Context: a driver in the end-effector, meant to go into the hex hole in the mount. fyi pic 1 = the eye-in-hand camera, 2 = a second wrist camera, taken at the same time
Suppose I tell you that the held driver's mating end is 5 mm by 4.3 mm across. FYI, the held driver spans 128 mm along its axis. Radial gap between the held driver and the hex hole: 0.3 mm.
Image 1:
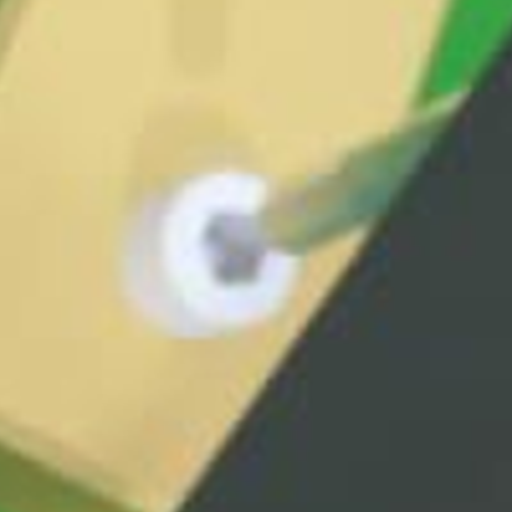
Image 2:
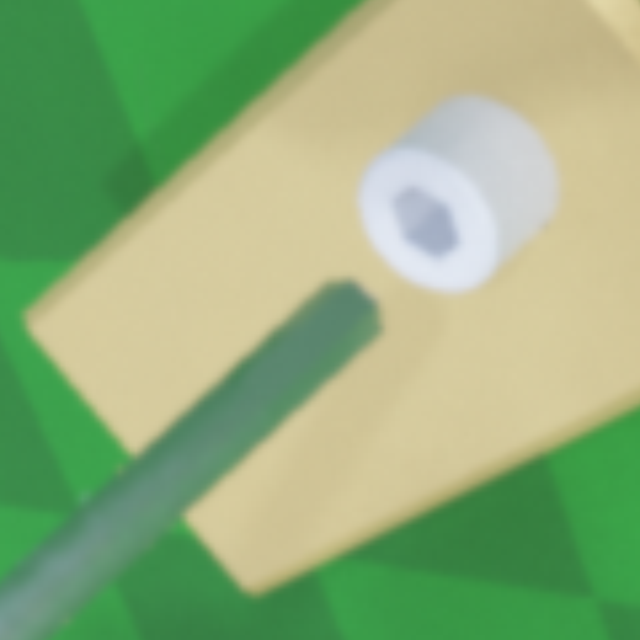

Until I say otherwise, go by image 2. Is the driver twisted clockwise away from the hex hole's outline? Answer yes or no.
Yes
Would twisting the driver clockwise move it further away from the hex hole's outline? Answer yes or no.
Yes
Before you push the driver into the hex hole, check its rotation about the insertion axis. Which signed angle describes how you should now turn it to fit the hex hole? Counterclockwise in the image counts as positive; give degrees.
+17°
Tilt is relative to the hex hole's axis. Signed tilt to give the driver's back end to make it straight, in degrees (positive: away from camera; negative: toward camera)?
-6°
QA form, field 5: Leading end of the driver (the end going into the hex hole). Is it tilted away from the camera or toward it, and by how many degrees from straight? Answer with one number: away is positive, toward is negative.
-6°
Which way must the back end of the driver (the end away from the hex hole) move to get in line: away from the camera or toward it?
Toward it
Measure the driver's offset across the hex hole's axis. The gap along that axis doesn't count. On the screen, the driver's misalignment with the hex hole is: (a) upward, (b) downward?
(b) downward
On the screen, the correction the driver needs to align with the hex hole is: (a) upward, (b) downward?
(a) upward
